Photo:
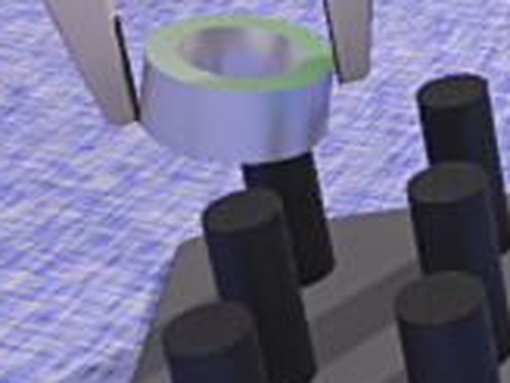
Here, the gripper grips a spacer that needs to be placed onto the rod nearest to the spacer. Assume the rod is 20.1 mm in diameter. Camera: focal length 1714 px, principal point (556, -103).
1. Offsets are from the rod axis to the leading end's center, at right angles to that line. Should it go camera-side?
No.
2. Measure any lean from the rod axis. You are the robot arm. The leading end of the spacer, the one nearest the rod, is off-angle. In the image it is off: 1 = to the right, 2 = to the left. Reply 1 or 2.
2
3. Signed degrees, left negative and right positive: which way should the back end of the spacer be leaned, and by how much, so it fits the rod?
-15°
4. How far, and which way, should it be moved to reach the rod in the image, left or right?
3.1 mm left
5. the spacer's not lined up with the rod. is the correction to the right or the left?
to the left
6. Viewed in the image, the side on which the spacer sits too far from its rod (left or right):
Right
